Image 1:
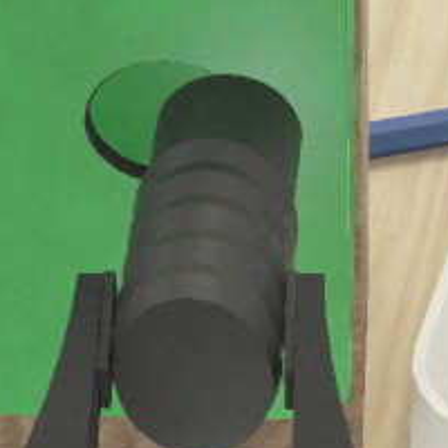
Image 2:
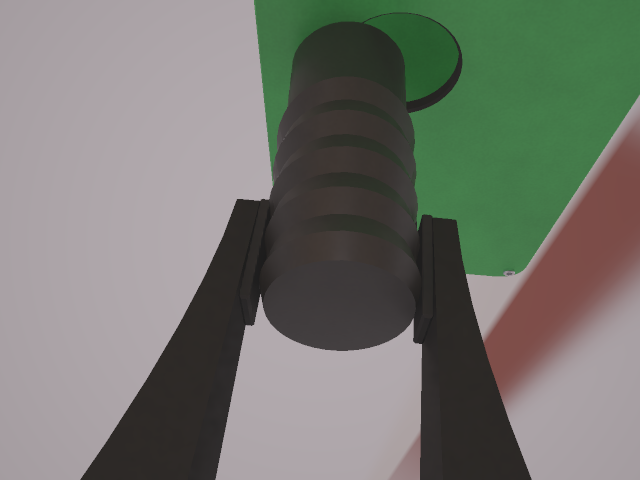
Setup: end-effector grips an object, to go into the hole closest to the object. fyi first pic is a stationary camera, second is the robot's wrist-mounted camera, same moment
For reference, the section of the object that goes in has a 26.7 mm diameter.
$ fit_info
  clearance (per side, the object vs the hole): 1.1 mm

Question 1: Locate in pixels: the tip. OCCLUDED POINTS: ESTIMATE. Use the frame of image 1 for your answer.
(230, 126)
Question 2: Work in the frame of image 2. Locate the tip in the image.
(348, 66)
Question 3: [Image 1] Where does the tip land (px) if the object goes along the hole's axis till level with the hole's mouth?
(230, 124)
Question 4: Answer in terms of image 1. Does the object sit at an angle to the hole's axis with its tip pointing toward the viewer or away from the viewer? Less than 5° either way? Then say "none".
none
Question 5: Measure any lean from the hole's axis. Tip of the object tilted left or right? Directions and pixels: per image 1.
Right
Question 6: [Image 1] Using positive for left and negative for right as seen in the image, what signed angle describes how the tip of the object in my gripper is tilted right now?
-2°
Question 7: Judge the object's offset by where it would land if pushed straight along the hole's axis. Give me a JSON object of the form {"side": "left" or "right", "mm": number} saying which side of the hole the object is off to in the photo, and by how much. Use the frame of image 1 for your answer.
{"side": "right", "mm": 11.6}
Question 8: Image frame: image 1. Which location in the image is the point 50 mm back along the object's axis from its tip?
(202, 319)
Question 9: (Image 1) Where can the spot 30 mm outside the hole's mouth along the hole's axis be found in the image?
(154, 236)
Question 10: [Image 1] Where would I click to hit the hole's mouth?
(167, 123)
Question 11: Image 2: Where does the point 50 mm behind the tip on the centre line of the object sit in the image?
(341, 245)
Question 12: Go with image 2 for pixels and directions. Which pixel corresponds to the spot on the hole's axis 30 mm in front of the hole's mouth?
(394, 165)
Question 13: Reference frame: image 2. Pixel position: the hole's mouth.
(397, 68)
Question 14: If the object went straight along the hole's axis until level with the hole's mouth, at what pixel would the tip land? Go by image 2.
(348, 65)
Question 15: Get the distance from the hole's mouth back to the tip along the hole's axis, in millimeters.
0.7 mm
